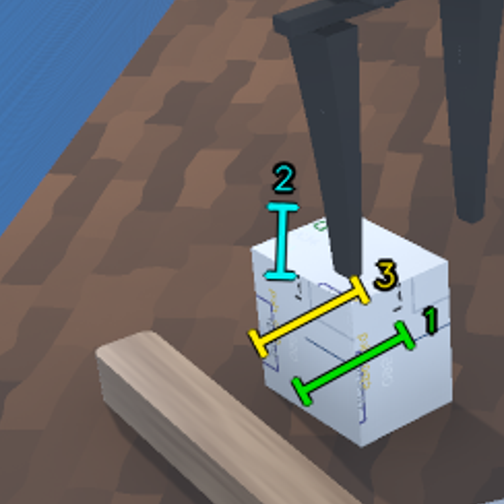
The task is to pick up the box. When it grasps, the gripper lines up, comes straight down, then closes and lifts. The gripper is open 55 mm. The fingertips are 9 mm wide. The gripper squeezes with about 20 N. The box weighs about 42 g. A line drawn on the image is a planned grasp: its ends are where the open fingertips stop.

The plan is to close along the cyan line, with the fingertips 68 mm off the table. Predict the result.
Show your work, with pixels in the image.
Open fingertips: (282, 207) and (280, 275)
Way in: clear.
Between the pads: nothing. They close 6 mm short of it.
Answer: The fingers miss it, and close on air.
